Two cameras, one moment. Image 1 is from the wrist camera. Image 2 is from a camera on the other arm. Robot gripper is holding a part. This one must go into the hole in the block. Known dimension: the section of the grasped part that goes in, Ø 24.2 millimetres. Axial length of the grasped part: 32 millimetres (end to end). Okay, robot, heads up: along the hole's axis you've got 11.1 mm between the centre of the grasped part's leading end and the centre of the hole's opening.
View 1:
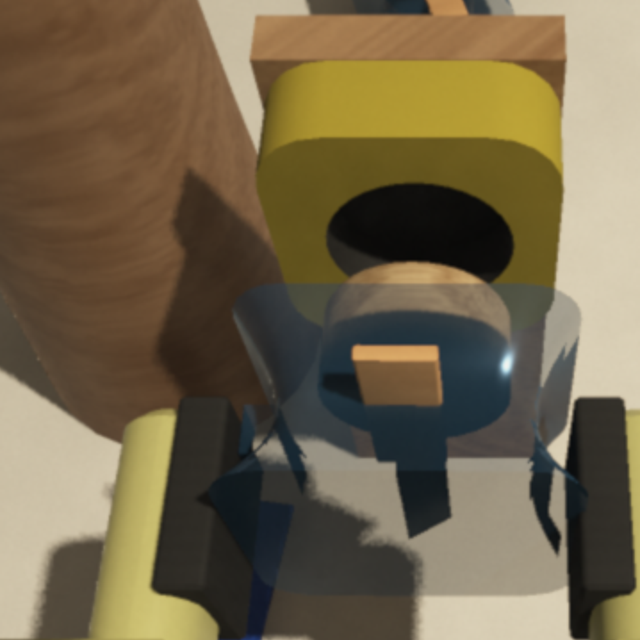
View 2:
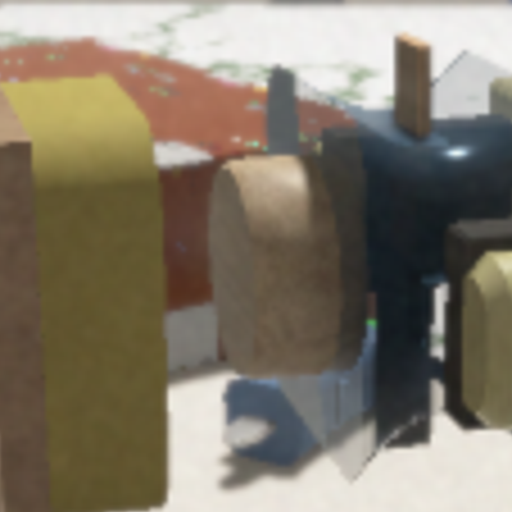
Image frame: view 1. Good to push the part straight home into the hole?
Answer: Yes. It's lined up and straight, so push it straight in.
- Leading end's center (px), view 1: (418, 315)
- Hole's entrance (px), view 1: (420, 246)
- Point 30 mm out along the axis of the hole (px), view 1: (412, 444)
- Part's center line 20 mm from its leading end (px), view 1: (412, 453)
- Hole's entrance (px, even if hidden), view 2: (131, 279)
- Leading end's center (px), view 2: (231, 271)
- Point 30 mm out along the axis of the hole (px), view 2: (396, 256)
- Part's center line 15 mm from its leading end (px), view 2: (362, 259)
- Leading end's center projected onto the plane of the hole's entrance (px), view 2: (131, 279)
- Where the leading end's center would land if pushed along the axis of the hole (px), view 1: (420, 246)
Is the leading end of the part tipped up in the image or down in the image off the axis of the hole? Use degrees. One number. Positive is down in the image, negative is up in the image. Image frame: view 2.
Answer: 0
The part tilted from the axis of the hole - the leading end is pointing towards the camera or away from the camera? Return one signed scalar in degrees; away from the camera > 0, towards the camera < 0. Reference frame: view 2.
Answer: 0
